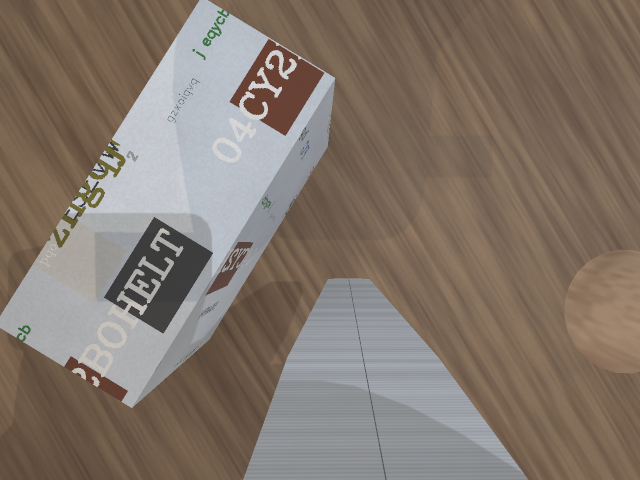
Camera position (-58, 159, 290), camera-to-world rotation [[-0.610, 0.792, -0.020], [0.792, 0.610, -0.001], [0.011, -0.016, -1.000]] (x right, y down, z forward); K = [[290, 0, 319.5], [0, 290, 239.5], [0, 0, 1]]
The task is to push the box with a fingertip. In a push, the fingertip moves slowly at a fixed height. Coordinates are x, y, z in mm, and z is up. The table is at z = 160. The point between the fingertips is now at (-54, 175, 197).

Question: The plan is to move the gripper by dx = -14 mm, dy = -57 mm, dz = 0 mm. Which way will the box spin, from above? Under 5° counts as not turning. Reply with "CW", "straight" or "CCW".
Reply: CCW

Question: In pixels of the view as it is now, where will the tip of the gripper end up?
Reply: (233, 140)

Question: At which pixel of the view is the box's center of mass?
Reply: (206, 211)

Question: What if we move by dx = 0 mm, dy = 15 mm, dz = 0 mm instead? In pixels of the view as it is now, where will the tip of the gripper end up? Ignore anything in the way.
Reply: (384, 312)

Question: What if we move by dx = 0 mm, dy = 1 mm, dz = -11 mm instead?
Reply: (346, 281)

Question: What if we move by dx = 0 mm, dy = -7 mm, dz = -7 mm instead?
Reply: (330, 269)

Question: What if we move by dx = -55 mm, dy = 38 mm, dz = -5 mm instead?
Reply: (532, 224)

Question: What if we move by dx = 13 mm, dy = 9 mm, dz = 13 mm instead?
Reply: (350, 346)

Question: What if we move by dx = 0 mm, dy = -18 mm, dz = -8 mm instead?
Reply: (303, 249)

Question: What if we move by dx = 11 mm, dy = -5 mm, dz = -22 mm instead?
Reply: (315, 292)
